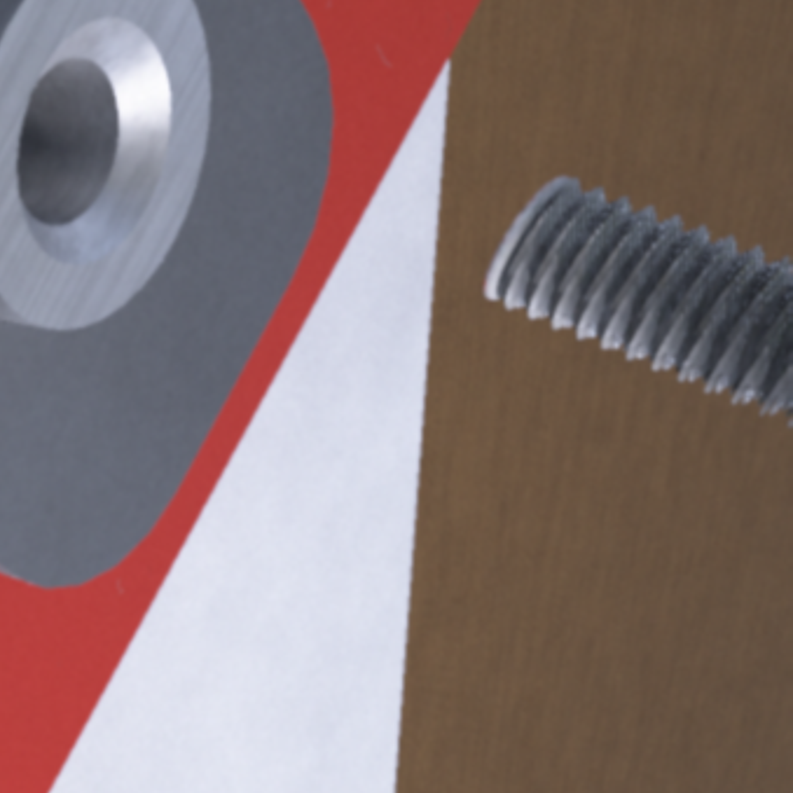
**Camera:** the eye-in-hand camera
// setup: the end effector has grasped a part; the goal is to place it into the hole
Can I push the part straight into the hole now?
No. Tilt the part's rear end 16 degrees toward the top of the picture and 10 degrees nearer to the camera, pivoting on its tip. Shift the part 3 mm toward the top of the picture and 29 mm nearer to the camera. Then push it straight in.

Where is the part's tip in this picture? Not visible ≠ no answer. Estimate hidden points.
[522, 237]

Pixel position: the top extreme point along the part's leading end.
[560, 174]

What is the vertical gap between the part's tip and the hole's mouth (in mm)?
10 mm

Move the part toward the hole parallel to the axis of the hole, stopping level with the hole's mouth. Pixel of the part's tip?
[363, 222]

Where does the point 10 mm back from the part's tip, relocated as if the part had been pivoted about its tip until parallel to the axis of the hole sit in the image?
[708, 254]
